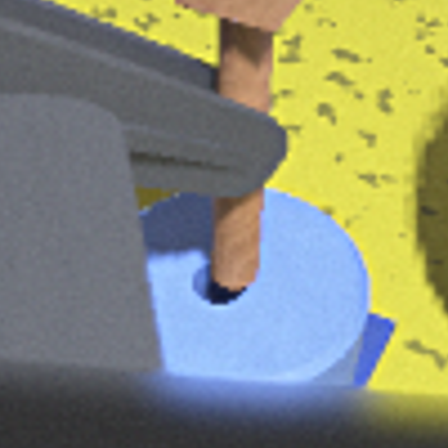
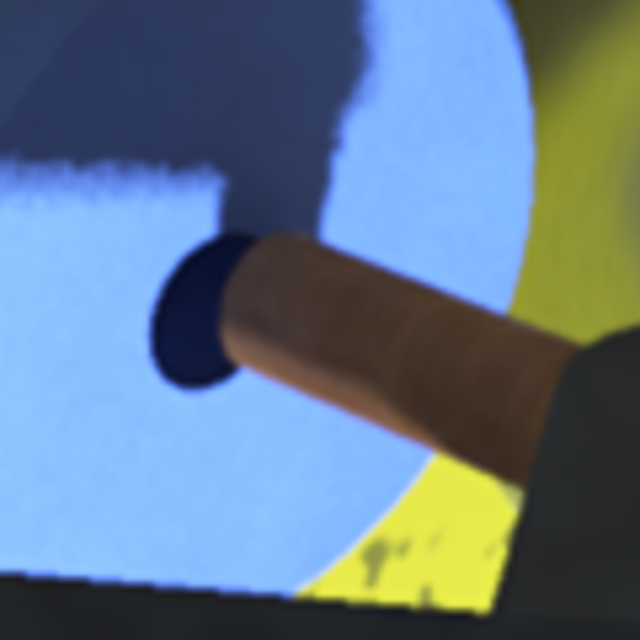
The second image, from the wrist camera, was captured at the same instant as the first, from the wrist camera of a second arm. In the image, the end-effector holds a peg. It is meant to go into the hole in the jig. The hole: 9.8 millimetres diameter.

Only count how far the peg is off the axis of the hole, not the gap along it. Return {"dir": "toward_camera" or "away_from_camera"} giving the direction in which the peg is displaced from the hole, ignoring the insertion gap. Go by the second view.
{"dir": "away_from_camera"}
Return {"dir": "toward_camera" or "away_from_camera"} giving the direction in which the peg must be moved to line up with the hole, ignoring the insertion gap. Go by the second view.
{"dir": "toward_camera"}
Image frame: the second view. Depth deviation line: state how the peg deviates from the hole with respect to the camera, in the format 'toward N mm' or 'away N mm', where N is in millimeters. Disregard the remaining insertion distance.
away 2.4 mm
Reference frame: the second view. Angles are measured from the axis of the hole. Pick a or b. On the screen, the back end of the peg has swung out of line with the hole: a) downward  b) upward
b
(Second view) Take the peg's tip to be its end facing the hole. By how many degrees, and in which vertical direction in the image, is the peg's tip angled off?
4° down
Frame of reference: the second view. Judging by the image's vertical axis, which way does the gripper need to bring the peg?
Down
